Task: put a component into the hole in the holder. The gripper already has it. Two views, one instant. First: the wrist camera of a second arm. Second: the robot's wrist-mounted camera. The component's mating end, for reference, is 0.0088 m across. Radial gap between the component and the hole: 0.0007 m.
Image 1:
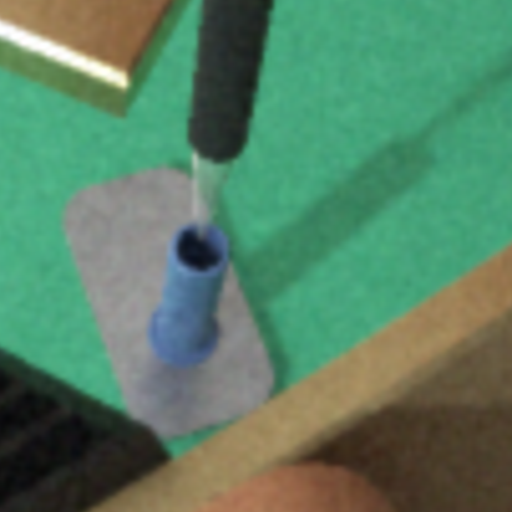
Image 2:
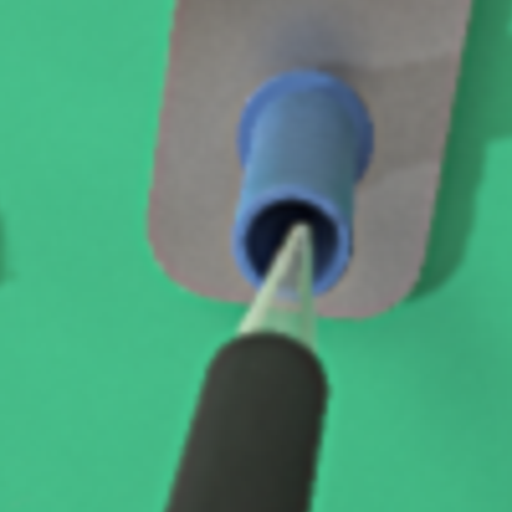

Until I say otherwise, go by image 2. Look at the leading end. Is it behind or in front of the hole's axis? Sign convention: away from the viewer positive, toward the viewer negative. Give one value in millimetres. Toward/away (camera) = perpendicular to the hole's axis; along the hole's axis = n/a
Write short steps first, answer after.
Image 2: leading end at x=302, y=232, hole at x=292, y=244
Image 1: leading end at x=201, y=234, hole at x=200, y=248
Let g be the gap along the axis, d the offset away from image 2's camera, and s the offset to the right in image 2
s ≈ 0.8 mm
In image 2 it looks -1.4 mm out along the axis: 0.3 g + 0.95 d - 0.01 s = -1.4
In image 1 it looks 2.7 mm out along the axis: 0.46 g - 0.75 d + 0.48 s = 2.7
Solving: g = 1.7 mm, d = -2.0 mm
Answer: -2.0
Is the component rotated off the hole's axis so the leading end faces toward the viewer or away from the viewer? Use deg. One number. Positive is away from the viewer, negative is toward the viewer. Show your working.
If it were straight, the component would be seen about 17° from end-on
It's seen about 19° from end-on
Its rear end leans 19 - 17 = 2° away from the viewer, so its leading end points toward the viewer
Answer: -2
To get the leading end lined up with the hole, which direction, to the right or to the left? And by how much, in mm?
0.8 mm left
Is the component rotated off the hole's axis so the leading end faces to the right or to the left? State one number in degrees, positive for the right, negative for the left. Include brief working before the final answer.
Leading end at x=302, y=232
50 mm back along its center line: x=257, y=430
If it were straight, that would be at x=281, y=414
The difference has a component of 22.4 px to the left
At about 12.19 px/mm, that's 22.4 / 12.19 = 1.8 mm
Its rear end leans asin(1.8 / 50) = 2° that way, so its leading end points to the right
Answer: 2
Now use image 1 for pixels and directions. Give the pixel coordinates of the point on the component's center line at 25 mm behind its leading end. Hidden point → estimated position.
x=210, y=178
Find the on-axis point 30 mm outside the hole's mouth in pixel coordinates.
x=215, y=174
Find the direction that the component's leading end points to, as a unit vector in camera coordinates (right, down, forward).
[0.09, 0.42, 0.90]
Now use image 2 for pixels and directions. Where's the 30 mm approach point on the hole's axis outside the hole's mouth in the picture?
x=280, y=343
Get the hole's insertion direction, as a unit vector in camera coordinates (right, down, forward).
[-0.01, -0.40, 0.92]
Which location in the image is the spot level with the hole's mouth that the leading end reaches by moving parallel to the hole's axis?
x=302, y=227
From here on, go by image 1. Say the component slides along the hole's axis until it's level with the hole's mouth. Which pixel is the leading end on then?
x=200, y=238
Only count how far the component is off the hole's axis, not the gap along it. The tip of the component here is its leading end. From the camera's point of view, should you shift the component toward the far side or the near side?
The near side
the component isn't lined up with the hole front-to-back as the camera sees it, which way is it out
back, away from the camera
